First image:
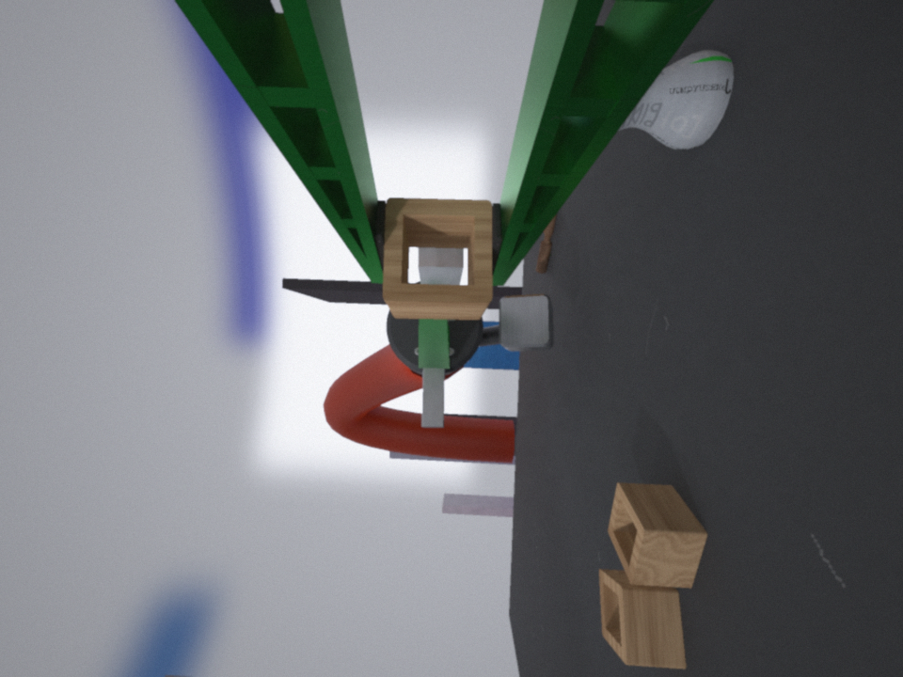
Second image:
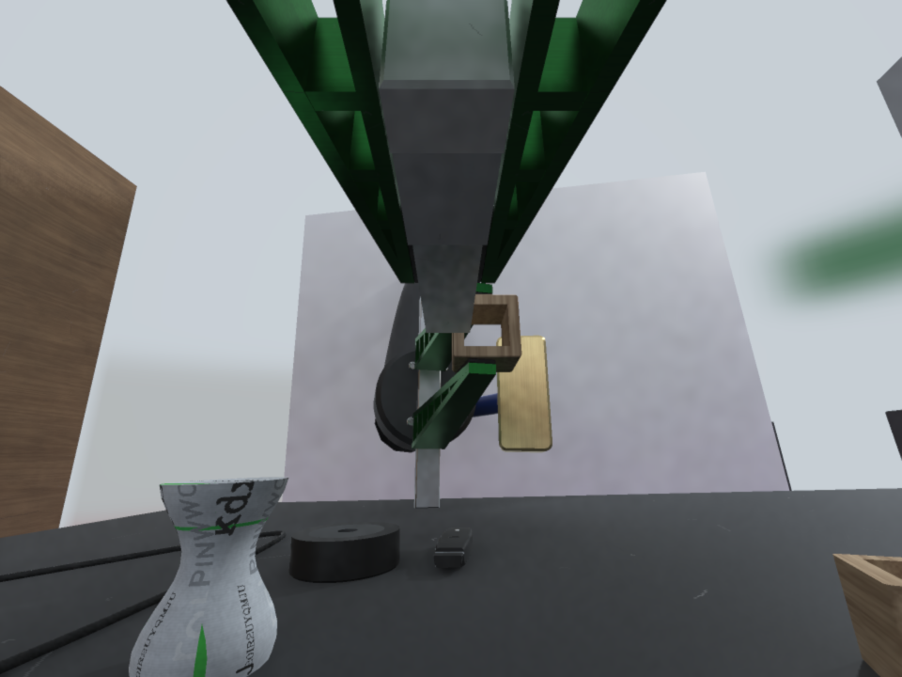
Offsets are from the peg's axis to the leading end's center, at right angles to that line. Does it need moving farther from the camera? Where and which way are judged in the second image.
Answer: No.
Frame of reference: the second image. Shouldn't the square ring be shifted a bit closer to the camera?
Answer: Yes
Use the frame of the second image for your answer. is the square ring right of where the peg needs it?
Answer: yes
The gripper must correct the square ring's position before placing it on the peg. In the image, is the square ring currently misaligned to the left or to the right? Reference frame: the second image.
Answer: To the right
